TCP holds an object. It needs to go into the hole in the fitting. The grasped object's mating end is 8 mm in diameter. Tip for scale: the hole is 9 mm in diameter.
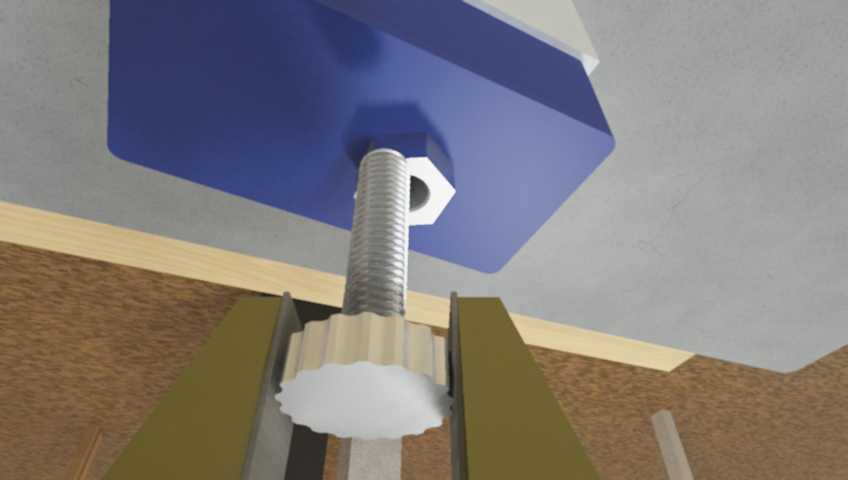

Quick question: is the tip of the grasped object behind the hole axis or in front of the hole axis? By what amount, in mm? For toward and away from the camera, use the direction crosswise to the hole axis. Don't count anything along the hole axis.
In front, 11.7 mm

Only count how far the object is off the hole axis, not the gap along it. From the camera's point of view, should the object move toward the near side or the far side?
Toward the far side.

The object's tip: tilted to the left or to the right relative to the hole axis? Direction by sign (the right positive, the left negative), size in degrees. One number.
0

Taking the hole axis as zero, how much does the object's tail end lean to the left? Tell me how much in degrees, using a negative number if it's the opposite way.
0

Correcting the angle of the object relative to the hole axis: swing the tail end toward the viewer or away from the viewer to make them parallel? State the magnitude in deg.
0 deg

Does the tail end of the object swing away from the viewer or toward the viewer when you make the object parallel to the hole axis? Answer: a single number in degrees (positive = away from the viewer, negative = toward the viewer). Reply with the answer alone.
0

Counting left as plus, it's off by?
3.6 mm

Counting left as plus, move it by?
-3.6 mm
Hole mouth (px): (404, 194)
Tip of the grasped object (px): (384, 167)
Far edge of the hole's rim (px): (402, 211)
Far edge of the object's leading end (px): (384, 185)
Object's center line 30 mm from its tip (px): (372, 327)
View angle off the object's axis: 40 deg
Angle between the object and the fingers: 0 deg
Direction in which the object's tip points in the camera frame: [0.00, -0.74, 0.67]
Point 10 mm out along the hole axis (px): (402, 233)
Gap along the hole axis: 6.7 mm
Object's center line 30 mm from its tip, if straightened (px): (372, 327)
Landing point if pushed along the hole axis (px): (387, 141)
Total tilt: 0 deg
